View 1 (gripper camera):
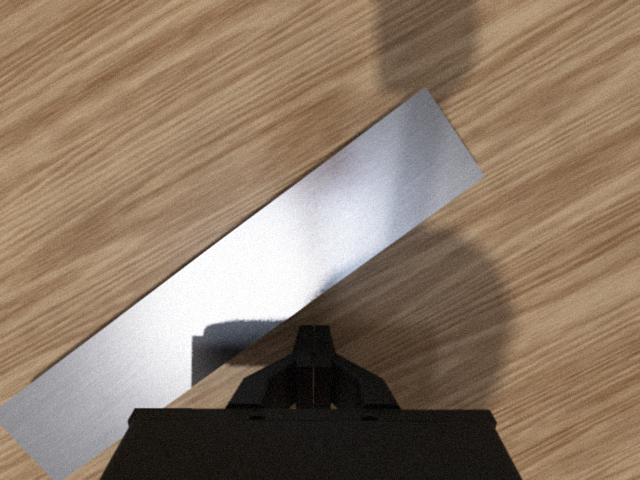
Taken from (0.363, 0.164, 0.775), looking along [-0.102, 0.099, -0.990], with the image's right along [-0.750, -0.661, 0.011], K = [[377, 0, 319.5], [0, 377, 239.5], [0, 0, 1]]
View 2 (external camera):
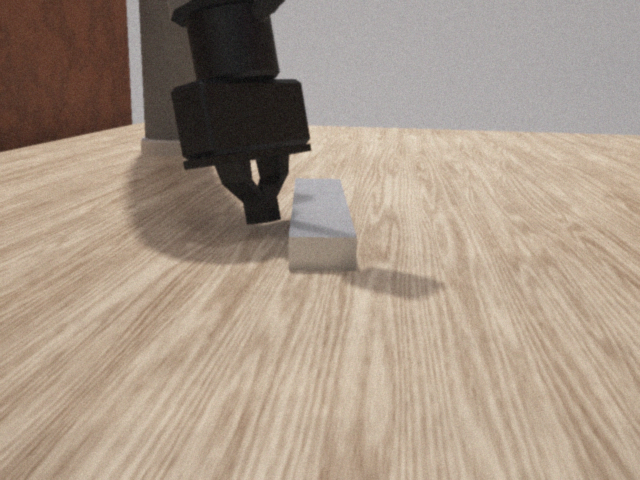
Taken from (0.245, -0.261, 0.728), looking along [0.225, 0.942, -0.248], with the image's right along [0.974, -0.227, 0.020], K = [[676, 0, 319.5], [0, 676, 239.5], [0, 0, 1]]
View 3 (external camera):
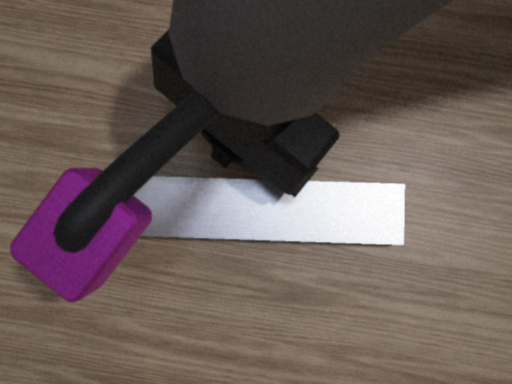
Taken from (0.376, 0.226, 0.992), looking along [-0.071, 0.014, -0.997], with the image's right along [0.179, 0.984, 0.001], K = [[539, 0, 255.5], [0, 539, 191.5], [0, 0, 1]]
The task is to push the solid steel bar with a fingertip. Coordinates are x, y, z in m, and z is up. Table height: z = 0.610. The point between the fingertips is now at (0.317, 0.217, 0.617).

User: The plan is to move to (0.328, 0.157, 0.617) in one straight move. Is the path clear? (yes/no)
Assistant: no
